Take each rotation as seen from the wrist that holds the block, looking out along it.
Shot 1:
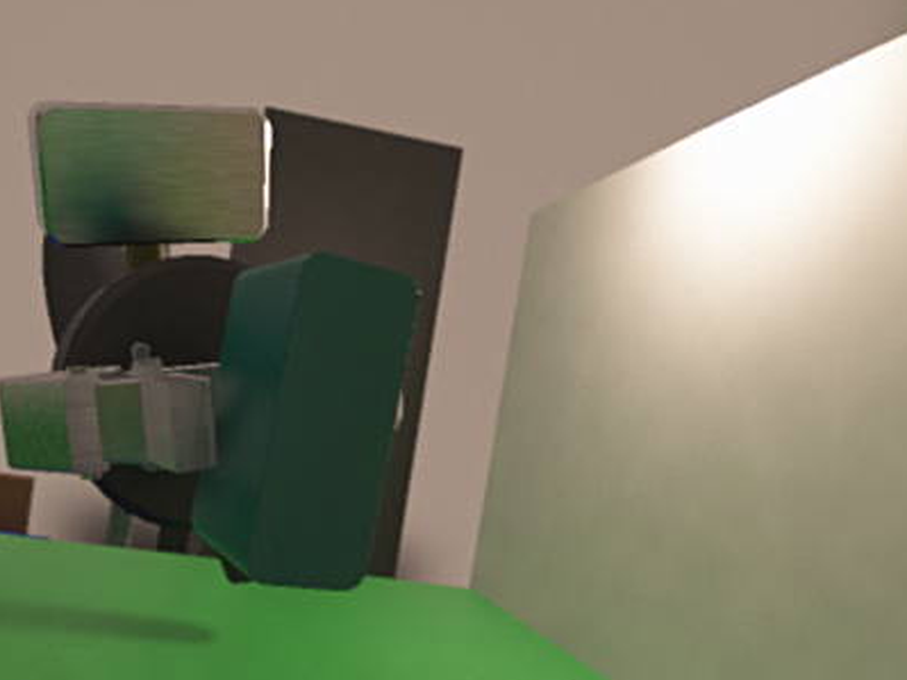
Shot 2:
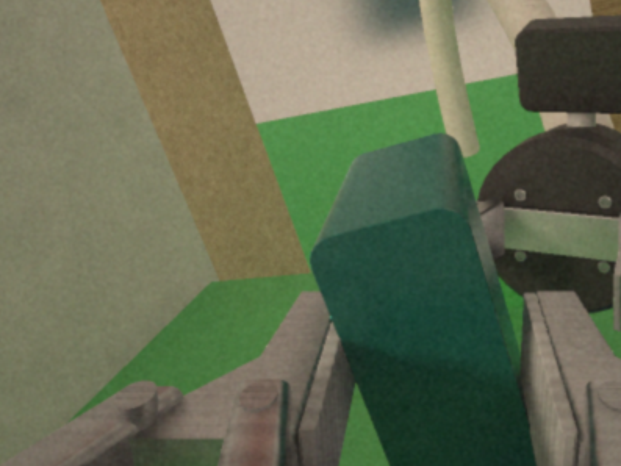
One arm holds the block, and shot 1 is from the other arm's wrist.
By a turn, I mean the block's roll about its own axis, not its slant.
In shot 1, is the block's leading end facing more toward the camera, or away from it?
toward
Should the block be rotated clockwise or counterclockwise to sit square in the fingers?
clockwise
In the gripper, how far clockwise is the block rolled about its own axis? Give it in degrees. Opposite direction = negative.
-16
